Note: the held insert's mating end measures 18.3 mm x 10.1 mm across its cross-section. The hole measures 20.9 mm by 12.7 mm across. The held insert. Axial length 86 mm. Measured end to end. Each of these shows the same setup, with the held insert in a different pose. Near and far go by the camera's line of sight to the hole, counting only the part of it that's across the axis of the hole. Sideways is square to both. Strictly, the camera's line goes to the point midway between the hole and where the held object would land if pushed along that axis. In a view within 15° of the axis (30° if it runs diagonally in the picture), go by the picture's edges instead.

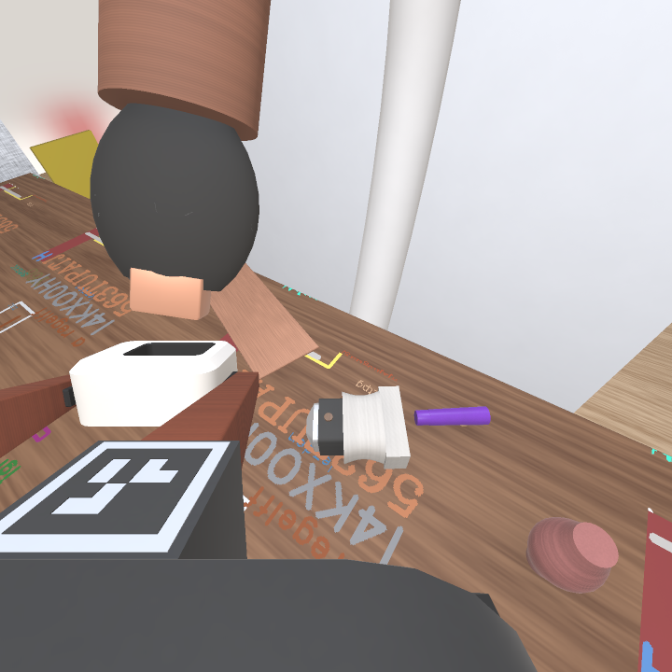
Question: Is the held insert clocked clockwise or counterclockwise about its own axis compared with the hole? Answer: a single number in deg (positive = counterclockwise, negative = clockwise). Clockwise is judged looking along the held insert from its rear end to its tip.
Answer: 4

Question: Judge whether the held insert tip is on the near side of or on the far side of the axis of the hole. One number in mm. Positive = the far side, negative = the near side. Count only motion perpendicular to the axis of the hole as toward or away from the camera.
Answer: 2.6

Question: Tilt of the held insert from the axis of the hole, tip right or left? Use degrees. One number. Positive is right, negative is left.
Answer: -9

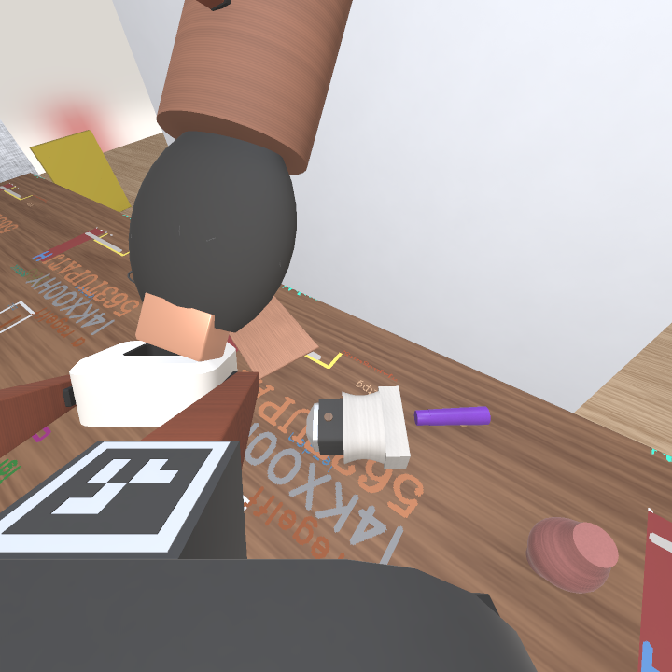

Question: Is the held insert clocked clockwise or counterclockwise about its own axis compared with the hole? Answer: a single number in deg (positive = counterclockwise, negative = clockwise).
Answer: -13

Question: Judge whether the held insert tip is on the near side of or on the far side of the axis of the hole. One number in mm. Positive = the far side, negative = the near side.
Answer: -13.7

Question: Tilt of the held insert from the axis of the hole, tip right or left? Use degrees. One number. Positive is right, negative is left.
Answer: -19

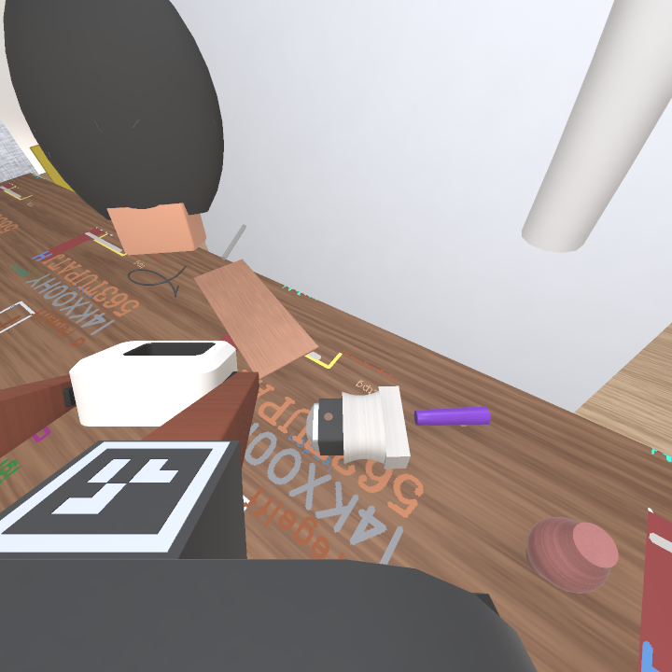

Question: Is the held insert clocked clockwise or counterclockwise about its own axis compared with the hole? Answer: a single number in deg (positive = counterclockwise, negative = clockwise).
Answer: 0

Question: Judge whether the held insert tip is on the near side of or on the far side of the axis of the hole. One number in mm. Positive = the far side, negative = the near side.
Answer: 1.0

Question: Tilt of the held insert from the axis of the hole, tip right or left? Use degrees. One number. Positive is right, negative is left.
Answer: 11
